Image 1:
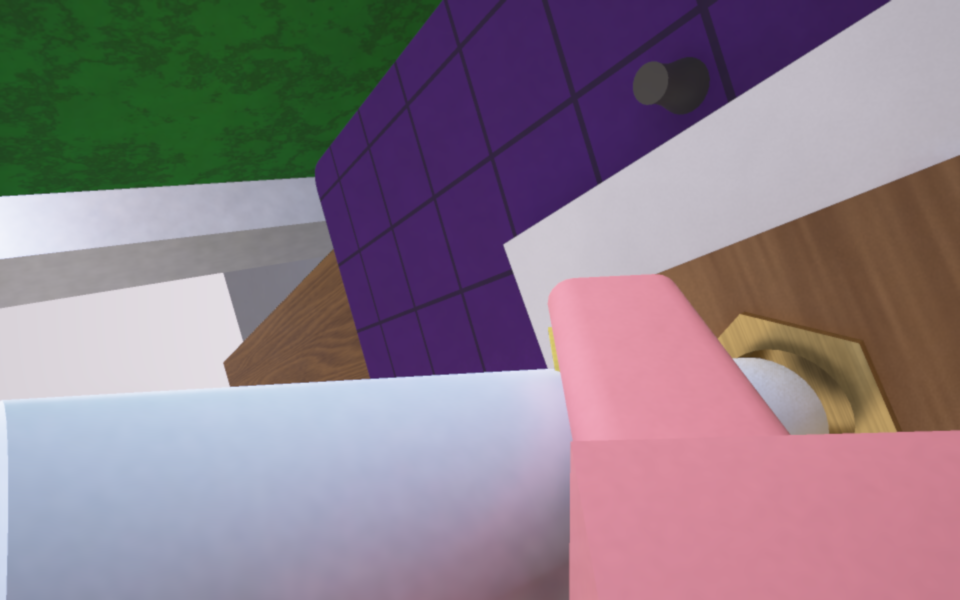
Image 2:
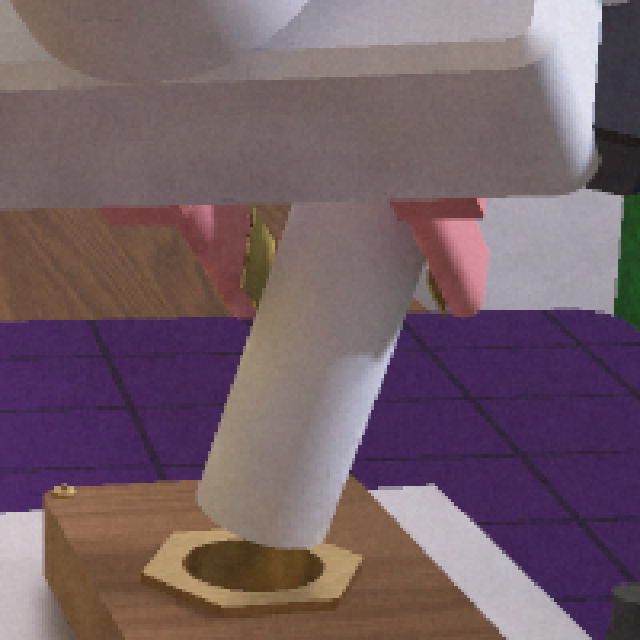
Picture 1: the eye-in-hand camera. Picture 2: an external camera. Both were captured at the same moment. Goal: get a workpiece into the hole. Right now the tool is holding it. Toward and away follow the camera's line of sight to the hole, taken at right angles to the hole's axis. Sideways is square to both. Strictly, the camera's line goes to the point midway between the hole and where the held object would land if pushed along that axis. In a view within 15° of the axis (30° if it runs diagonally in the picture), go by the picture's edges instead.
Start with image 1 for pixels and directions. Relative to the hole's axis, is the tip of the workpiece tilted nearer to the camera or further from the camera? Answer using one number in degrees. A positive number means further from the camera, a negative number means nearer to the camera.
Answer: 16
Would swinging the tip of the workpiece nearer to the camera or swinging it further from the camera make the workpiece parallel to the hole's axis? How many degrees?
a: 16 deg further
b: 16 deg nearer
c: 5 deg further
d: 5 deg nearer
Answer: b
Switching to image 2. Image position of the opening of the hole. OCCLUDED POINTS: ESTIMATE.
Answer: [253, 564]
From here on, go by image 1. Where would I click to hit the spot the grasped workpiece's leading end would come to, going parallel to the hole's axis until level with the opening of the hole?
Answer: [775, 405]
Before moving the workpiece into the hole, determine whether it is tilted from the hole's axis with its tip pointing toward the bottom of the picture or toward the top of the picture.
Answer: Down
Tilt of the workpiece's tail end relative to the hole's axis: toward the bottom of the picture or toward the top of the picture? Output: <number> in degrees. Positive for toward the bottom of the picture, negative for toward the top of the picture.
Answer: -6
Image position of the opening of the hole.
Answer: [779, 411]
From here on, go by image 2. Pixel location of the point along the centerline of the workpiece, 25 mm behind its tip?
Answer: [293, 420]
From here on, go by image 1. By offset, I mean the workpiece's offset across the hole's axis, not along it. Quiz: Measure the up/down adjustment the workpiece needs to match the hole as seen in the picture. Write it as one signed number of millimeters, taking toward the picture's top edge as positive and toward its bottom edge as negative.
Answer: -1.7 mm
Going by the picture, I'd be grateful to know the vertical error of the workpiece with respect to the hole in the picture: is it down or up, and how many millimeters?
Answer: Up, 1.7 mm
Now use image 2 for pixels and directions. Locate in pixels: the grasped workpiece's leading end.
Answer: [261, 512]
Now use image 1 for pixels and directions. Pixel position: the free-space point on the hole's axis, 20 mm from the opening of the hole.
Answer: [744, 439]
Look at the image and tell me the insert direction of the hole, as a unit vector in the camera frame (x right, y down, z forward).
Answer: [0.77, -0.20, 0.60]
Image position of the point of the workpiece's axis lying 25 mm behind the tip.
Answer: [714, 434]
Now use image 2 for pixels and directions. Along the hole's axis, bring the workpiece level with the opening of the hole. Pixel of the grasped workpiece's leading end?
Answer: [259, 563]
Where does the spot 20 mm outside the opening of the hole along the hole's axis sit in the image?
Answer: [256, 484]
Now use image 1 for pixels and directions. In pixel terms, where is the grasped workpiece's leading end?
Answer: [752, 422]
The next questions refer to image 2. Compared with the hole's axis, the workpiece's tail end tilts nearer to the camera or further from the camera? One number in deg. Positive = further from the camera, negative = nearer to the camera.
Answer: -7
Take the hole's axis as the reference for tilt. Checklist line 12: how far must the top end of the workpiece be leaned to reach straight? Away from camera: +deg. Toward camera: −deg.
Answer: 7°
